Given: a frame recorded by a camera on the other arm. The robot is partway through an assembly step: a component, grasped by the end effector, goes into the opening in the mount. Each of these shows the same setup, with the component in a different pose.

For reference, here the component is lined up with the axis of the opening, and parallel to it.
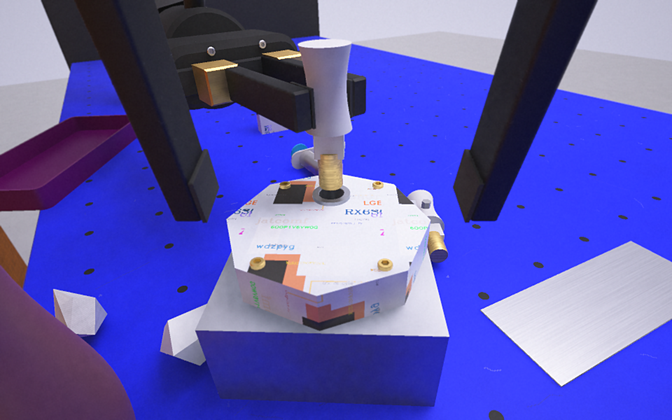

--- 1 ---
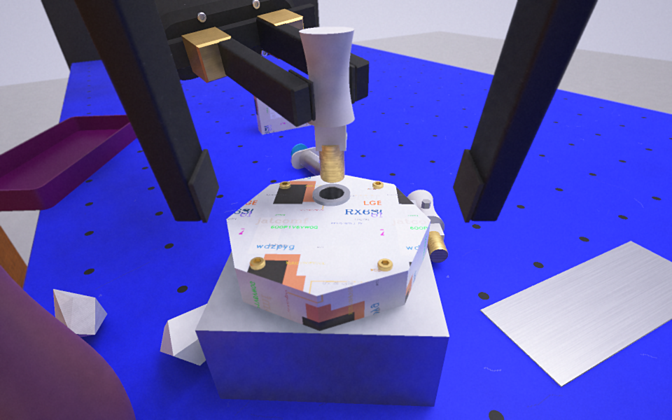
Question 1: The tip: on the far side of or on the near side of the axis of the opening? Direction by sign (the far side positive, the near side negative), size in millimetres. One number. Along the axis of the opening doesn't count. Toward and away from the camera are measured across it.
-1
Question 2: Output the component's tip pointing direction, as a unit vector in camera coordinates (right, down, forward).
[0.03, 0.84, 0.54]

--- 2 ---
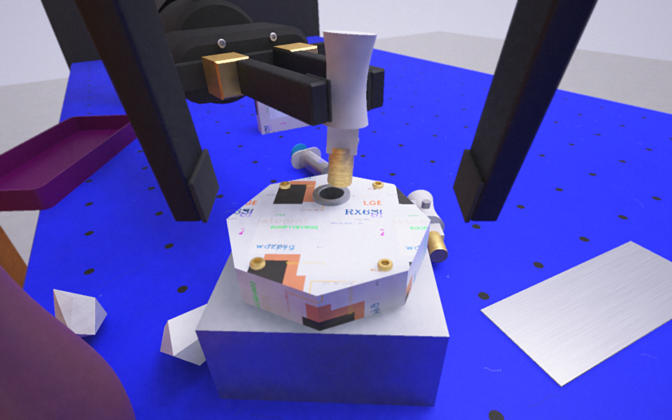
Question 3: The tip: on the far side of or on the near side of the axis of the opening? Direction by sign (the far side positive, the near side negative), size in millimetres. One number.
-6
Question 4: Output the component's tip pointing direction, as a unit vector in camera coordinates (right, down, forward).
[-0.06, 0.87, 0.48]

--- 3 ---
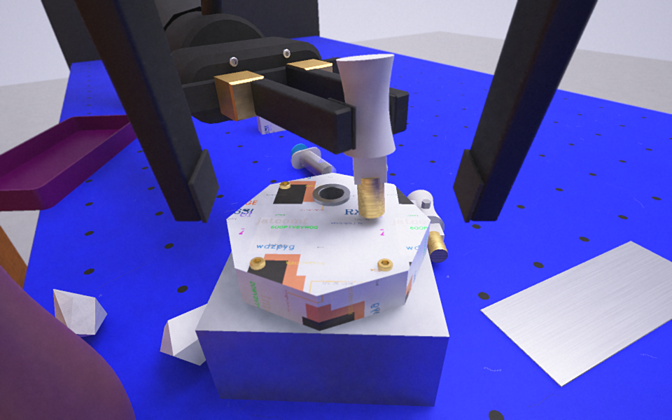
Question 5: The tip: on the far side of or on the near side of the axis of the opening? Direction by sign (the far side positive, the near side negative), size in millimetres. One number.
-23
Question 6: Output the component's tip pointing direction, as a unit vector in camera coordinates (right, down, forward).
[0.08, 0.89, 0.45]

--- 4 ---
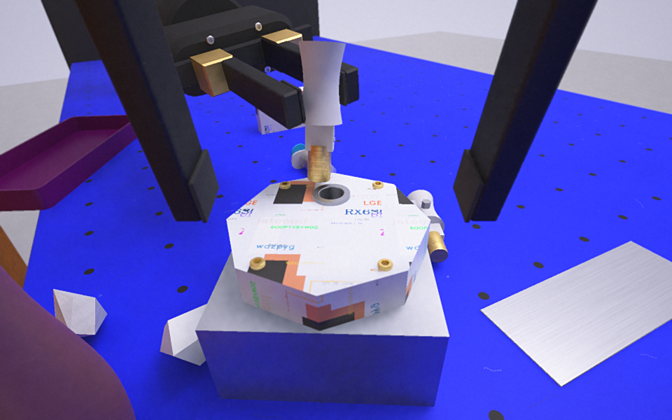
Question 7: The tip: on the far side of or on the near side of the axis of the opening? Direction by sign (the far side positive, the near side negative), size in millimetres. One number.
+10
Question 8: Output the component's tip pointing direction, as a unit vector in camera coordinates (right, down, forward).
[-0.04, 0.93, 0.37]

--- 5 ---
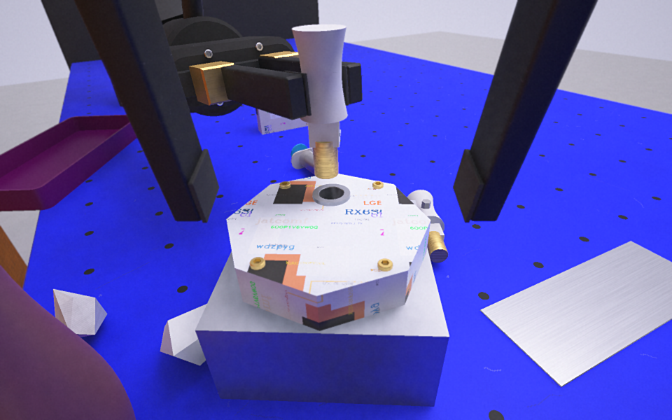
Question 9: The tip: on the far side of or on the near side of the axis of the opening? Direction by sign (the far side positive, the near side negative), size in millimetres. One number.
+1
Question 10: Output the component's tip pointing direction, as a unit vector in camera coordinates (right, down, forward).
[0.03, 0.84, 0.54]
